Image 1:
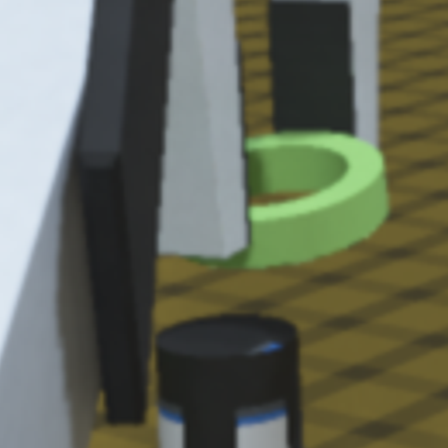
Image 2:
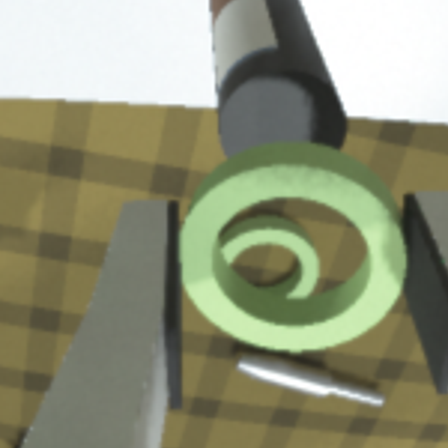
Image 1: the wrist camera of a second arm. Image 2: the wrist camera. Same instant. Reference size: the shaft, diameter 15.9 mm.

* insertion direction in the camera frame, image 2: [-0.02, -0.53, 0.85]
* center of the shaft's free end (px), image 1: (226, 334)
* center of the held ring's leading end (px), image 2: (293, 236)
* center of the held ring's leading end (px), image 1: (276, 222)
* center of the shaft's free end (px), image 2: (283, 129)
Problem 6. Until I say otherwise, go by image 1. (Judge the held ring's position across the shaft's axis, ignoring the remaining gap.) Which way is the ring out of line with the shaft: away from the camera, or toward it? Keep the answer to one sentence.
It is out of line toward the camera.
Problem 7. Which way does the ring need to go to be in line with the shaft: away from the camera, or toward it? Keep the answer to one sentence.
It needs to go away from the camera.
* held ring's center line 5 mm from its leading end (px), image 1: (270, 178)
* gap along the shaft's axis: 13.0 mm
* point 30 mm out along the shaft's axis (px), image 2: (317, 281)
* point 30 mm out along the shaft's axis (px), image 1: (213, 64)
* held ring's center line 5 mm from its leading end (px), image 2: (291, 263)
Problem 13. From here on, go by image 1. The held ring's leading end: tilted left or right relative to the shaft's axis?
right
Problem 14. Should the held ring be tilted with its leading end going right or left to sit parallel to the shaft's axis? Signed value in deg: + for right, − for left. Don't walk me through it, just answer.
-5
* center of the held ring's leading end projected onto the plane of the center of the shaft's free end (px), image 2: (282, 178)
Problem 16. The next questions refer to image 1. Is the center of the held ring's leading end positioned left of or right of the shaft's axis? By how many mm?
right, 6.0 mm
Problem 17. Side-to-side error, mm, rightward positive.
6.0 mm
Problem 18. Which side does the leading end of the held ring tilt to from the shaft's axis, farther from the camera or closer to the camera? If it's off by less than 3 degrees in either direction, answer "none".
farther
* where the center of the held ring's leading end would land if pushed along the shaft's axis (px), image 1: (282, 339)
